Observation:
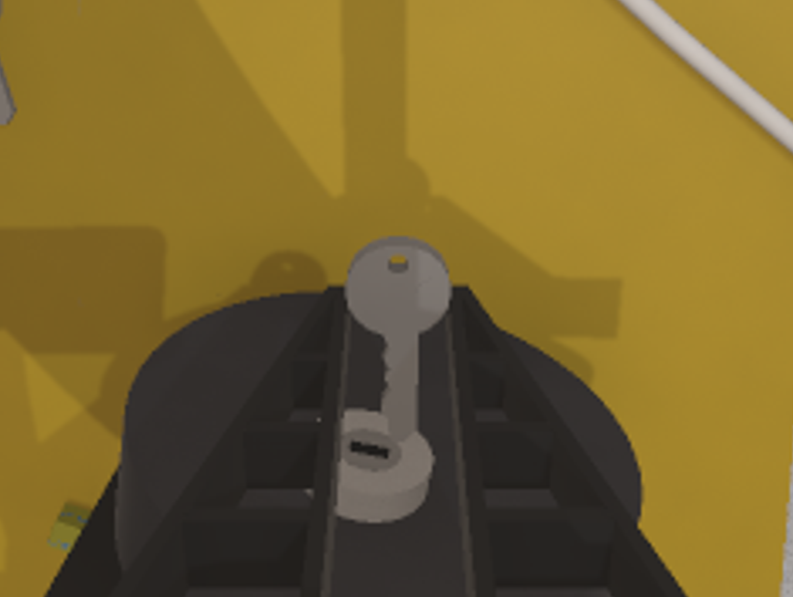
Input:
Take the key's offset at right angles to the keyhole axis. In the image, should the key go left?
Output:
Yes
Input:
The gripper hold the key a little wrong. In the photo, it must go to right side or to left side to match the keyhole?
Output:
Left side
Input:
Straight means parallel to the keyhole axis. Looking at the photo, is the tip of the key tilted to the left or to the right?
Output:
To the right.
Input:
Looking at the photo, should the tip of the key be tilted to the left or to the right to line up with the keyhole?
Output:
To the left.
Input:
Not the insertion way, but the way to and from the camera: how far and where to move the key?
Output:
2.8 mm farther from the camera
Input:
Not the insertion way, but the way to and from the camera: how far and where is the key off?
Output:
2.8 mm too close to the camera
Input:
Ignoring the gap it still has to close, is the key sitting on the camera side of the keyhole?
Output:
Yes
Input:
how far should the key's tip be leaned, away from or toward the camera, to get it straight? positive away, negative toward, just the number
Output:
-3°
